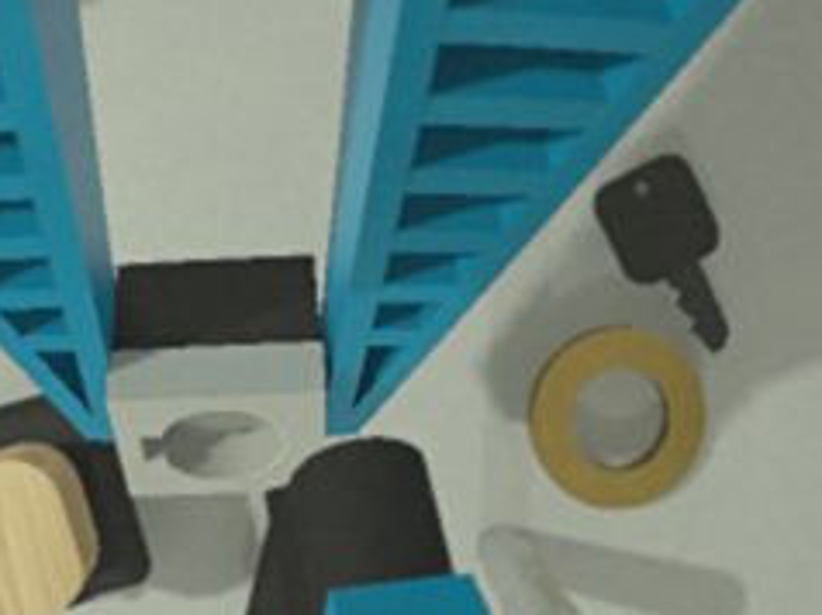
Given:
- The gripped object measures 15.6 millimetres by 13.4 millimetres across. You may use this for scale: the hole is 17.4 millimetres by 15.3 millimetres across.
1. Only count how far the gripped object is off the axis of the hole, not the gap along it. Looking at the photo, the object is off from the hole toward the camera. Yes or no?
Yes
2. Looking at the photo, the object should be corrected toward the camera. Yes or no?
No
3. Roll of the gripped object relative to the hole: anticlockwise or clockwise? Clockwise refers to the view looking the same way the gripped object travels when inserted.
Anticlockwise
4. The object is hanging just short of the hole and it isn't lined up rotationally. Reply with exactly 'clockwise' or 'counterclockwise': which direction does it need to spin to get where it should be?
clockwise
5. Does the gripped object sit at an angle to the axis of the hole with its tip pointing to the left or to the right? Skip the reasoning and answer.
Left
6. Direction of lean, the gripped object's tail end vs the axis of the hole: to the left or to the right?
Right
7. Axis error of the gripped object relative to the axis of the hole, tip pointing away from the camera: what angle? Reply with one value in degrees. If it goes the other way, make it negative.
-3
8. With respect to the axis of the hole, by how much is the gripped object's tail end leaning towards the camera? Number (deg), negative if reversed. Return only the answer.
-3
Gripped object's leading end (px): [355, 471]
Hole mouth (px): [221, 447]
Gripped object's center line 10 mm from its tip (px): [377, 565]
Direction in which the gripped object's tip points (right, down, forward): [-0.14, -0.86, 0.49]
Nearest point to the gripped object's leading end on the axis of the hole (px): [222, 593]
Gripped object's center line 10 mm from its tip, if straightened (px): [363, 564]
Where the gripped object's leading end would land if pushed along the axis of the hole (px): [341, 310]
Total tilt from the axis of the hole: 8 deg
